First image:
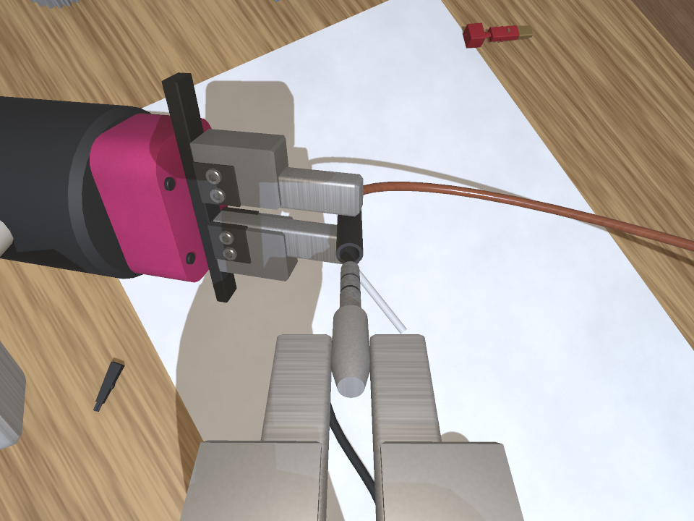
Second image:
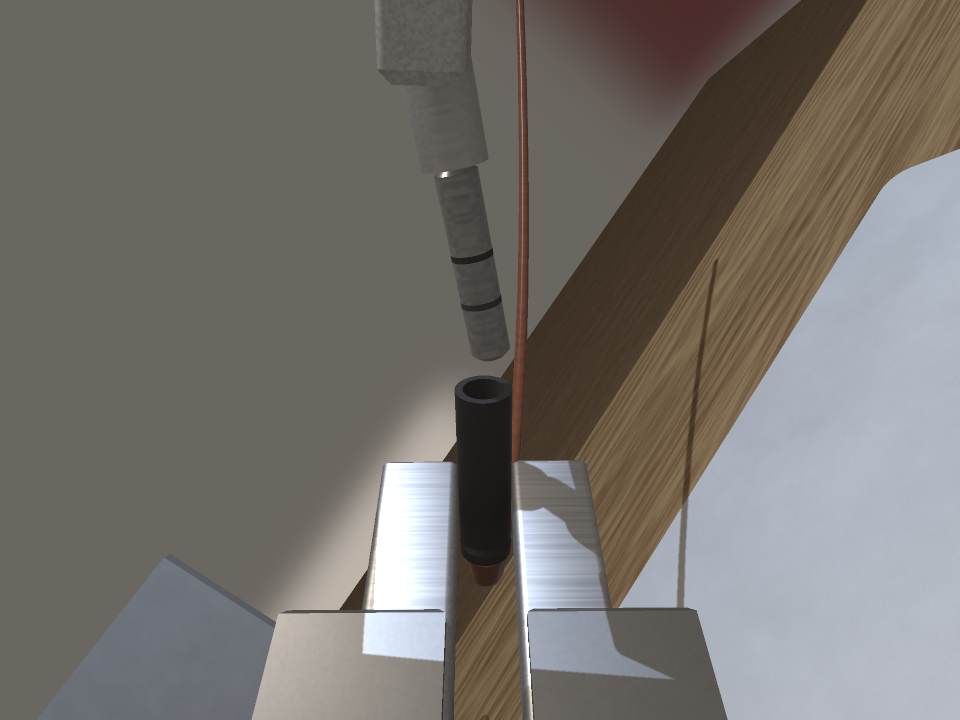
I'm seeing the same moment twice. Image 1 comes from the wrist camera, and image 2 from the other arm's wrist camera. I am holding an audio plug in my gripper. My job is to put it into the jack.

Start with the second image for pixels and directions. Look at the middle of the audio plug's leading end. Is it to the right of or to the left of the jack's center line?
right

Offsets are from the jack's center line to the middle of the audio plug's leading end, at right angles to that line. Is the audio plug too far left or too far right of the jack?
right

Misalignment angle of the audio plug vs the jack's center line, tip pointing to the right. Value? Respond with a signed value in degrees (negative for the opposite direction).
9.6

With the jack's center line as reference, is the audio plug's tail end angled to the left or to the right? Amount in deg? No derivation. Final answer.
left, 9.6 deg

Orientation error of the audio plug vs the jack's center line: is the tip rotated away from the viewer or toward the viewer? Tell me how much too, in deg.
toward, 0.2 deg
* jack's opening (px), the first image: (349, 254)
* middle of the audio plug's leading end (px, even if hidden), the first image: (350, 268)
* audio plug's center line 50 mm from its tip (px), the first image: (350, 367)
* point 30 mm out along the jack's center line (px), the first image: (349, 314)
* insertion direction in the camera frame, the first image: [0.01, -0.61, 0.79]
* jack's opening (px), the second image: (483, 389)
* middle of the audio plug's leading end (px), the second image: (491, 354)
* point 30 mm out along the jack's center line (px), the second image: (481, 206)
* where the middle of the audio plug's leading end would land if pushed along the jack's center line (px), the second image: (491, 388)
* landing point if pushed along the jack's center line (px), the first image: (350, 257)

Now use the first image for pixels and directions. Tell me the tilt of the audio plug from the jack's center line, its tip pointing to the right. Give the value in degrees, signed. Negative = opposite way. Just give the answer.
-0.2
